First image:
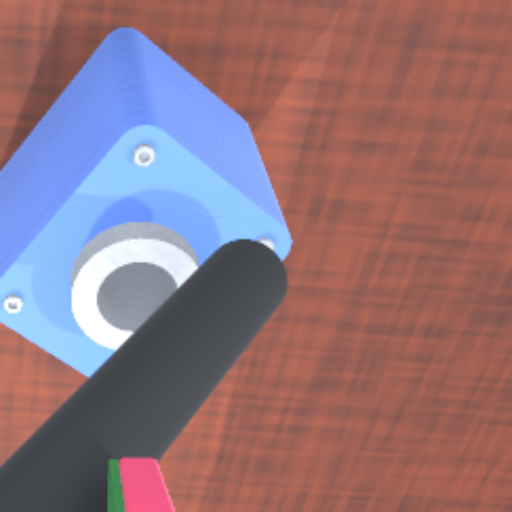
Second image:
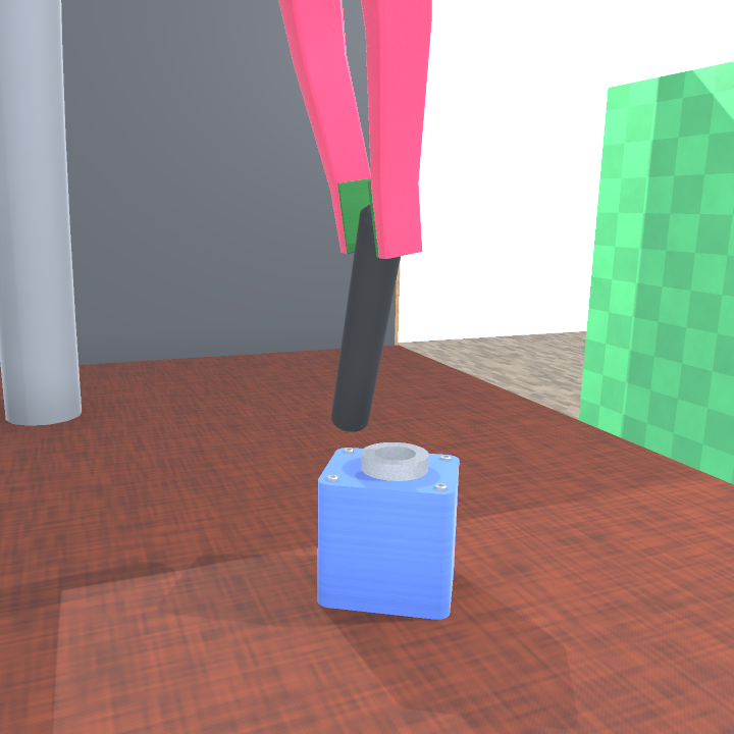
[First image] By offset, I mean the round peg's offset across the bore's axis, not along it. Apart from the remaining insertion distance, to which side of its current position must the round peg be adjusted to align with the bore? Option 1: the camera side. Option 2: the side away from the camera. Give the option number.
2

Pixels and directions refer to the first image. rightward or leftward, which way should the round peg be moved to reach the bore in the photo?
leftward

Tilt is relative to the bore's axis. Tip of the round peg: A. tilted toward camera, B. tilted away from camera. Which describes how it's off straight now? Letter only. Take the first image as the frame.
B

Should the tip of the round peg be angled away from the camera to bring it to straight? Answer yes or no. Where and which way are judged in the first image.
no

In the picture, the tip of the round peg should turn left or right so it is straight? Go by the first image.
left

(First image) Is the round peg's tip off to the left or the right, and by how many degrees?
The right, 25°
